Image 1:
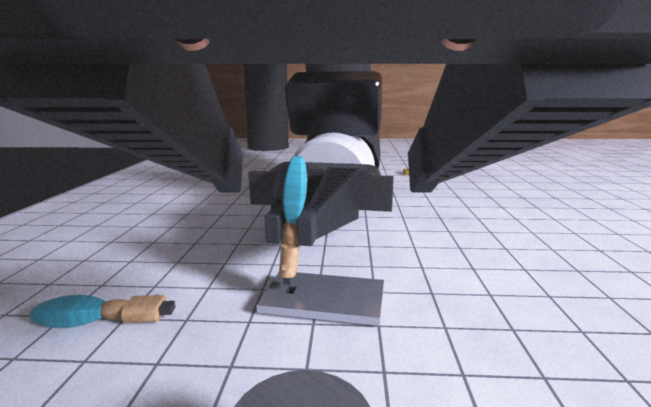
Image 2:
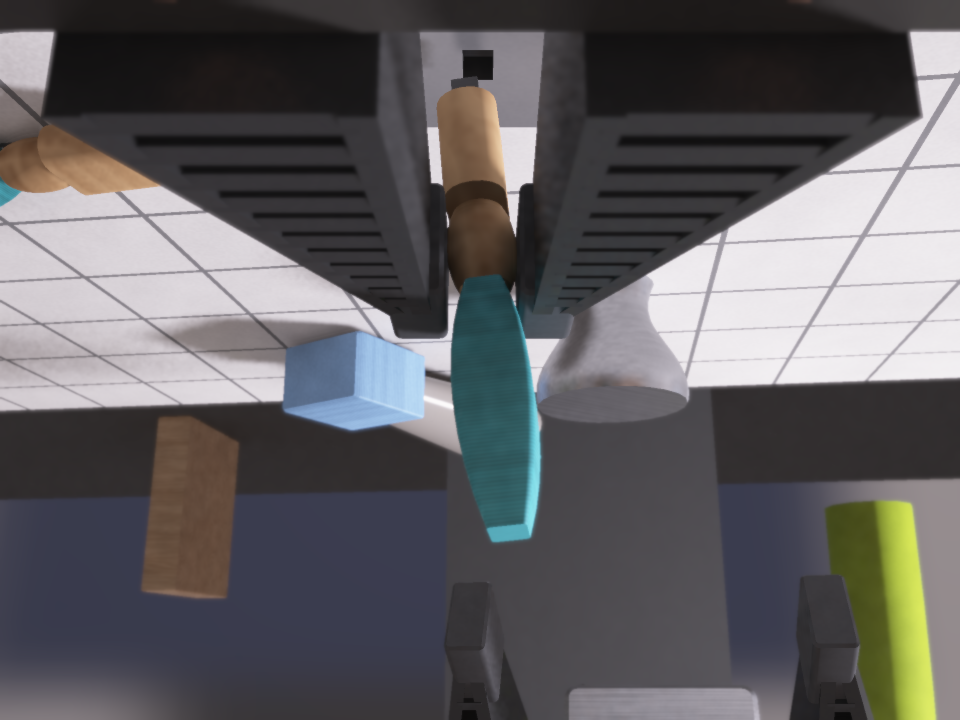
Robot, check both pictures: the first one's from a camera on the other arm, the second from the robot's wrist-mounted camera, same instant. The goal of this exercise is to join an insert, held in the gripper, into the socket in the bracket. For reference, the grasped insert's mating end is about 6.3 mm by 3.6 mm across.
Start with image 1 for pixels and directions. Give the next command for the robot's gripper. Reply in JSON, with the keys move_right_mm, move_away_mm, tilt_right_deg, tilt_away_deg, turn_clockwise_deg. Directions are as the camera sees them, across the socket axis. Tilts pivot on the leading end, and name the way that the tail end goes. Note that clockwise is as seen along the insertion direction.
{"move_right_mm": 1.5, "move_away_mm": -0.3, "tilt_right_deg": -7, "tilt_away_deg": -5, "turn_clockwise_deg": 6}
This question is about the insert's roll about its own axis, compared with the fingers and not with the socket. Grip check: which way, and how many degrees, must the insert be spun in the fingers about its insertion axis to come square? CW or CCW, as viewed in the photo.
CW 5.9°
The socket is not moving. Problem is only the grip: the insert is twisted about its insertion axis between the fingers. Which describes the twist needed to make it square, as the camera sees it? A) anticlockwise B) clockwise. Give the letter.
B
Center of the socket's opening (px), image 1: (290, 289)
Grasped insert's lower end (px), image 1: (287, 282)
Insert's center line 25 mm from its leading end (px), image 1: (291, 233)
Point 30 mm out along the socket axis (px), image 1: (288, 233)
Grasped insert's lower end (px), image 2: (466, 92)
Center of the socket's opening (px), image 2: (477, 65)
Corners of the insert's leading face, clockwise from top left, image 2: (450, 78), (477, 75), (482, 105), (456, 109)
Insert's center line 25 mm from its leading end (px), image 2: (481, 250)
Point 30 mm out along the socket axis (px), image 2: (477, 266)
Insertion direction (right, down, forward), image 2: [0.00, -0.96, 0.29]
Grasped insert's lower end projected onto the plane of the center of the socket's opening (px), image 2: (466, 66)
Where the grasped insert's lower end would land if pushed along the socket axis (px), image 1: (287, 289)
